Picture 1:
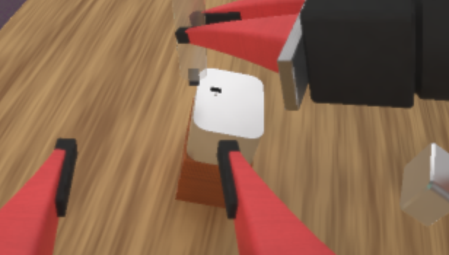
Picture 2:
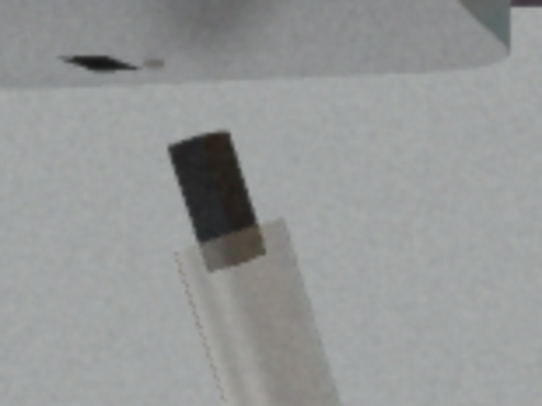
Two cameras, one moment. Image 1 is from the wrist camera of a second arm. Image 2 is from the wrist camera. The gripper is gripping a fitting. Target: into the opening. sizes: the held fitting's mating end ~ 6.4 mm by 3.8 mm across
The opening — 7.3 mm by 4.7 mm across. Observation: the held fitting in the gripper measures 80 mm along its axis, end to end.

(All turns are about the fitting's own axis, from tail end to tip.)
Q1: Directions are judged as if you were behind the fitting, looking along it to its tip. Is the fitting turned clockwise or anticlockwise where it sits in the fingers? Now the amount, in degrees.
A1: Anticlockwise, 22 degrees
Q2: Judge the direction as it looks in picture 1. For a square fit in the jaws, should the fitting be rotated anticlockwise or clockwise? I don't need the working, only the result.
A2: Clockwise
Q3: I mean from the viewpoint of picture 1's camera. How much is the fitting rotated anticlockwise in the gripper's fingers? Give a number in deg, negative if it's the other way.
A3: 22
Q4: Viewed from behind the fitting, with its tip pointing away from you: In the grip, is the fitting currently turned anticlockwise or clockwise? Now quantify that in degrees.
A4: Anticlockwise, 22 degrees
